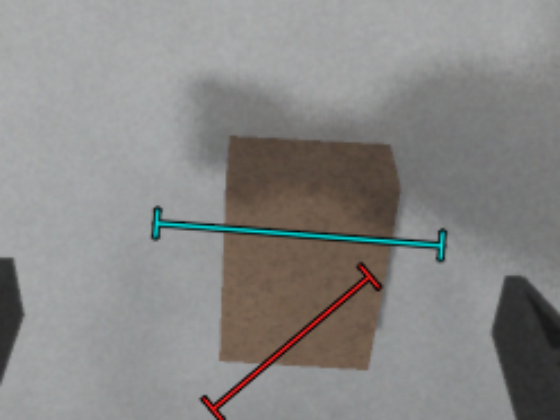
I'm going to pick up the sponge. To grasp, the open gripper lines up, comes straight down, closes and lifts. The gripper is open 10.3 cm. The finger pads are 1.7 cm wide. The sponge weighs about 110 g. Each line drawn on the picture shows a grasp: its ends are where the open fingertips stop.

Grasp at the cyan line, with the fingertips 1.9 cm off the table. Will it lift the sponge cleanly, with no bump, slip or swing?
Yes
